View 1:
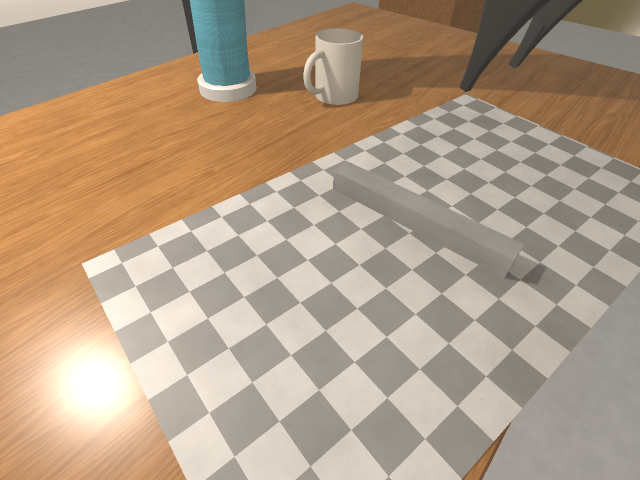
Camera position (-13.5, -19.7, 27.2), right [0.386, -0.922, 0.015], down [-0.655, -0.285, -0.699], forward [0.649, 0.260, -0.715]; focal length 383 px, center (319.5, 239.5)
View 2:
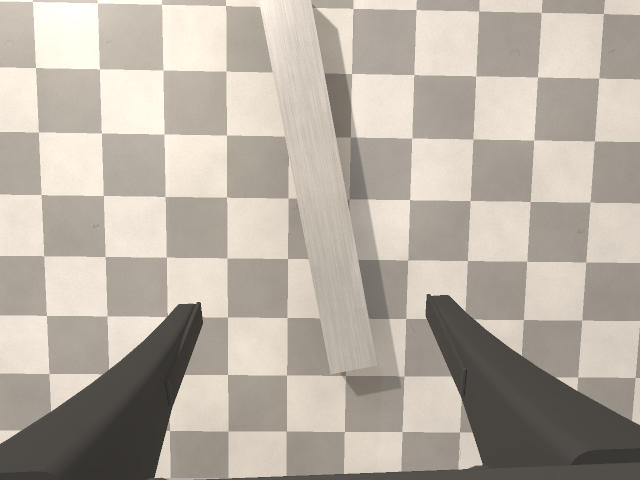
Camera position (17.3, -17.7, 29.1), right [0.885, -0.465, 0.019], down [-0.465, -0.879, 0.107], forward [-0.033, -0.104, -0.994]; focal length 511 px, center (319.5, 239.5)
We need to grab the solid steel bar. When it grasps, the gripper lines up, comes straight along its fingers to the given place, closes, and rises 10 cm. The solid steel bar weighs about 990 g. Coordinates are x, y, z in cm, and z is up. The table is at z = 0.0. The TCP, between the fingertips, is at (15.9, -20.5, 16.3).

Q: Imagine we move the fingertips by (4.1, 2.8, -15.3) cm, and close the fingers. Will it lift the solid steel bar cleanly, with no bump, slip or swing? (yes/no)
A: no

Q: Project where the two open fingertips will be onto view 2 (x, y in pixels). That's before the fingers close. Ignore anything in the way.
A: (303, 163) and (407, 160)

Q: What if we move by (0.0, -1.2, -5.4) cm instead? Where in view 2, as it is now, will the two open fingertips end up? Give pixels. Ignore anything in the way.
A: (250, 304) and (407, 299)

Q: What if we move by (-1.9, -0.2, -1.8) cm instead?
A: (163, 332) and (358, 325)
